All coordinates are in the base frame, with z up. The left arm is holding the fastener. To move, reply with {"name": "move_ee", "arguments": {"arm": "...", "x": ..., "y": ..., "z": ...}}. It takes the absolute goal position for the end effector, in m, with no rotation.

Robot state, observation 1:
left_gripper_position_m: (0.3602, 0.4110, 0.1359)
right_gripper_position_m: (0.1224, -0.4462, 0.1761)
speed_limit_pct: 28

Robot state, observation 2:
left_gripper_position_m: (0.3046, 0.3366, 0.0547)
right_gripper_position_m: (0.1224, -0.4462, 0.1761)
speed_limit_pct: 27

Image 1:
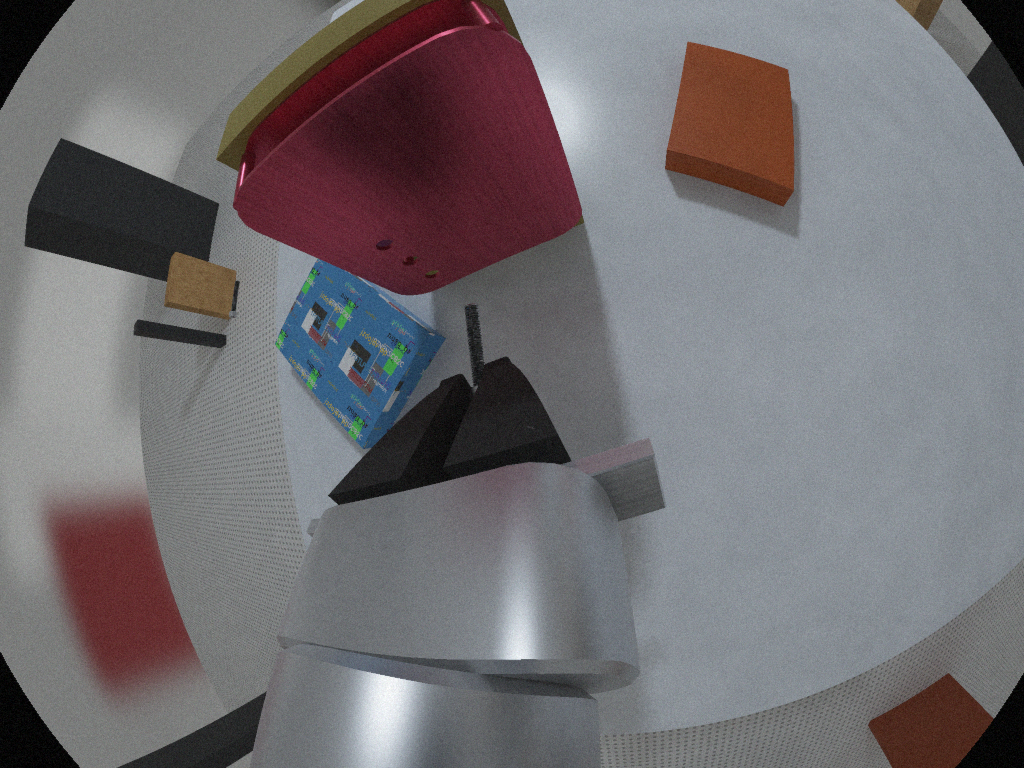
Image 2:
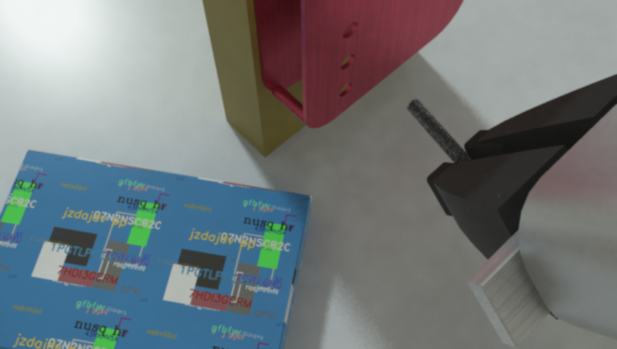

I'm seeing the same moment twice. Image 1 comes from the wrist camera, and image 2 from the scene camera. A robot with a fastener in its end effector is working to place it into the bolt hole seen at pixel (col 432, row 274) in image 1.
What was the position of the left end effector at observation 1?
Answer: (0.3602, 0.4110, 0.1359)
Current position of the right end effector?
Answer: (0.1224, -0.4462, 0.1761)
